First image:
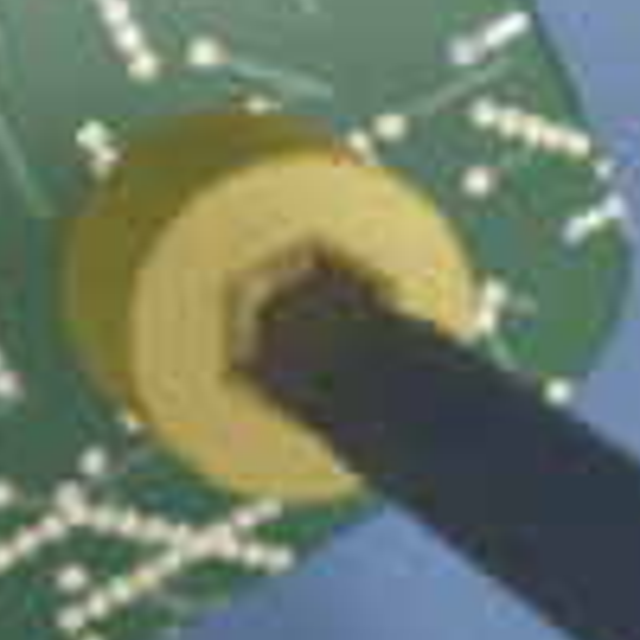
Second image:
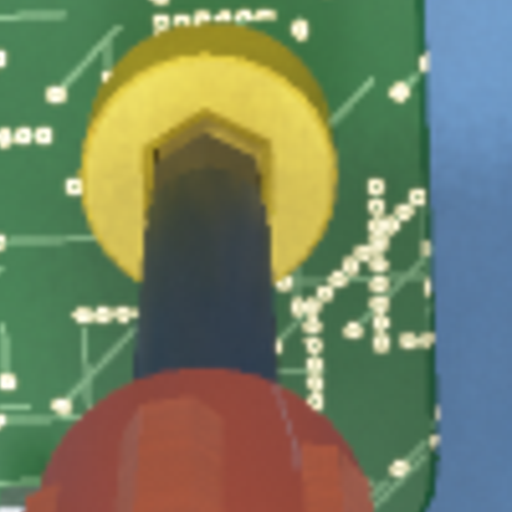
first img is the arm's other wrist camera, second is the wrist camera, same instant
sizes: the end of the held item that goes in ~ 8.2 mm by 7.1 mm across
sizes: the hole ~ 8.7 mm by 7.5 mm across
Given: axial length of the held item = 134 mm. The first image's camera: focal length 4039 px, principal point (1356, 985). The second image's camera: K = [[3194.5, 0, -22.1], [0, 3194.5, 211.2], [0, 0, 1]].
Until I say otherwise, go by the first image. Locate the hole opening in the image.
(309, 333)
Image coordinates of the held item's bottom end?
(317, 342)
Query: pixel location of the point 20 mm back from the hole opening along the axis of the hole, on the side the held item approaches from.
(465, 447)
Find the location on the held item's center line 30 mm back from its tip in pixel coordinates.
(571, 524)
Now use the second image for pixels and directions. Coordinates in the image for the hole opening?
(208, 181)
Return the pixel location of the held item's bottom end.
(207, 188)
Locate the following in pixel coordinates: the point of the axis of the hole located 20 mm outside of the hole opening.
(204, 264)
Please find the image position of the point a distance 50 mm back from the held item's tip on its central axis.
(204, 428)
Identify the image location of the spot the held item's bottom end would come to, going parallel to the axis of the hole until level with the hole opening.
(208, 182)
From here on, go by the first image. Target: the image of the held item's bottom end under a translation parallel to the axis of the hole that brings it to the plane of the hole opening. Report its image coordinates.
(307, 334)
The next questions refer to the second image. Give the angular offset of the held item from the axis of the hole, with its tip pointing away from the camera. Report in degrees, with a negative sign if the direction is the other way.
0
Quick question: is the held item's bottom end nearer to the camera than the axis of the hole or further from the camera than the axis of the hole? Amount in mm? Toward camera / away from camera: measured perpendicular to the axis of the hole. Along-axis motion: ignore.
0 mm
